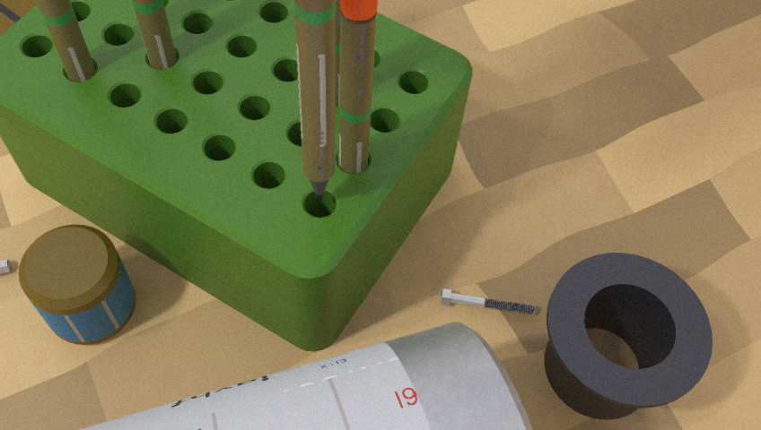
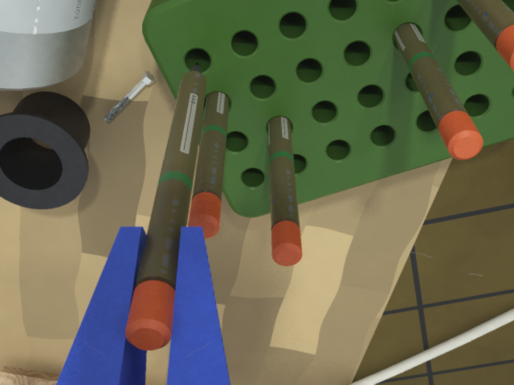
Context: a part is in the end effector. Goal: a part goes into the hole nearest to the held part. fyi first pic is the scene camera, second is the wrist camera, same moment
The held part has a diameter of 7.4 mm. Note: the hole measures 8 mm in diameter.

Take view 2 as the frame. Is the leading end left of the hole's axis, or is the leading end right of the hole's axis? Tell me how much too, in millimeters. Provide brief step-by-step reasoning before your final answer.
Leading end at (197, 63), hole at (197, 61)
Gap along the axis ≈ 1.7 mm
Pushed straight in, it lands at (197, 61)
Its miss has a component of 0.0 px left
Scale that way ≈ 3.32 px/mm
Offset = 0.0 / 3.32 = 0.0 mm
Answer: 0.0 mm

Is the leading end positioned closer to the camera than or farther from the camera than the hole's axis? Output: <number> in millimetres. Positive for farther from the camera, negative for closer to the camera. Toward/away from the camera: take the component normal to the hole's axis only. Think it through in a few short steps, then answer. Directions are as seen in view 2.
View 2: leading end at (197, 63), hole at (197, 61)
View 1: leading end at (319, 198), hole at (320, 202)
Let g be the gap along the axis, d the offset away from view 2's camera, and s the offset to the right in view 2
s ≈ 0.0 mm
In view 2 it looks 0.6 mm out along the axis: 0.4 g + 0.91 d = 0.6
In view 1 it looks -0.1 mm across the axis (right is positive): 0.94 d - 0.35 s = -0.1
Solving: g = 1.7 mm, d = -0.1 mm
Answer: -0.1

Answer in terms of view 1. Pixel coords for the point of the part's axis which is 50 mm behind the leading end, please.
(316, 62)

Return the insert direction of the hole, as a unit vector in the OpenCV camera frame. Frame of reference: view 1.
[-0.05, 0.51, 0.86]

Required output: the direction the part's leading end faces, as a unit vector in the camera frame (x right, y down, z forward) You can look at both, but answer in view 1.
[-0.05, 0.51, 0.86]

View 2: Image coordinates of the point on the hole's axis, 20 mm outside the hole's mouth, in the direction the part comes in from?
(192, 90)

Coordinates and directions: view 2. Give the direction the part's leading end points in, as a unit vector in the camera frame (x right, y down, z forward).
[0.00, -0.58, 0.81]

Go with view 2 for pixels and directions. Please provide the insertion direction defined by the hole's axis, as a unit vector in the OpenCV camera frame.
[0.00, -0.58, 0.82]

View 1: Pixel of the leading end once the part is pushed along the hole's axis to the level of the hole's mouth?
(319, 202)
